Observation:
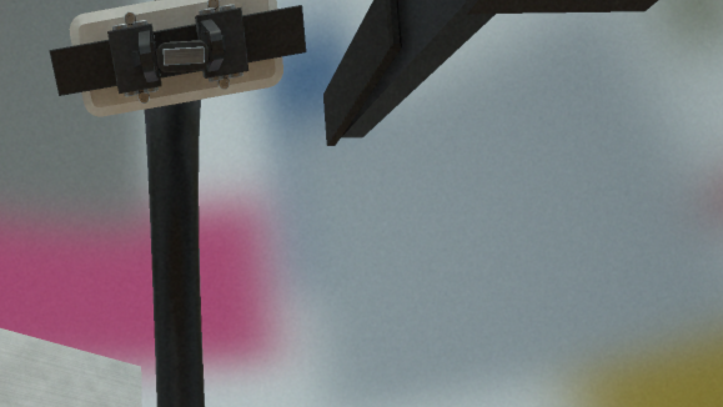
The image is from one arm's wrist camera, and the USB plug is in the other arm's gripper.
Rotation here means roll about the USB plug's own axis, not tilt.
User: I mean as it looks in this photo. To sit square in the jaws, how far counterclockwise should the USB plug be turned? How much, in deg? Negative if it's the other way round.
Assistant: 6
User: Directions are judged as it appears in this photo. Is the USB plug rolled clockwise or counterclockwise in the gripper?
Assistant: clockwise
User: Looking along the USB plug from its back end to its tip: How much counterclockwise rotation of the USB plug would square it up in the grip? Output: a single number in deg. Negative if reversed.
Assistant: -6
